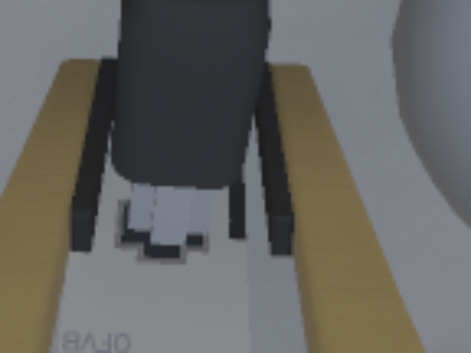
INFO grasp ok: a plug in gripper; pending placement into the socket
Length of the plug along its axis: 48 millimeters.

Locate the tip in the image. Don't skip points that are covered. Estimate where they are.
[168, 214]
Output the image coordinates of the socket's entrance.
[163, 225]
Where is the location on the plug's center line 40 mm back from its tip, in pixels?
[194, 16]
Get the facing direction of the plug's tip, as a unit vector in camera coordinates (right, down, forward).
[-0.08, 0.77, 0.64]
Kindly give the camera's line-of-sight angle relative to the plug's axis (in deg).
37°
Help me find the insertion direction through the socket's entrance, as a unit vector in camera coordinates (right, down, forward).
[-0.03, 0.77, 0.64]
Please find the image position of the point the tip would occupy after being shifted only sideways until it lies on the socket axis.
[163, 217]
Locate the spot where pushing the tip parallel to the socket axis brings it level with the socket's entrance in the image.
[167, 221]
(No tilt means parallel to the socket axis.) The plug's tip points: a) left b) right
a
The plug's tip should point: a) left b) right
b
